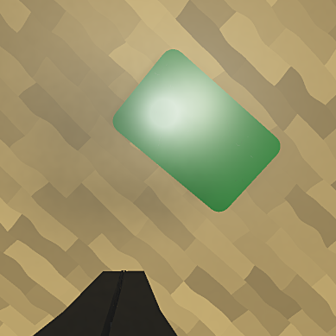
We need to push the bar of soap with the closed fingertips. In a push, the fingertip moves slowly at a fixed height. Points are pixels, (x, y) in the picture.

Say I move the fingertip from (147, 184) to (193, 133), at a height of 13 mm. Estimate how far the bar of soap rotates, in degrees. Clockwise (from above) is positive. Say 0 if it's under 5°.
0
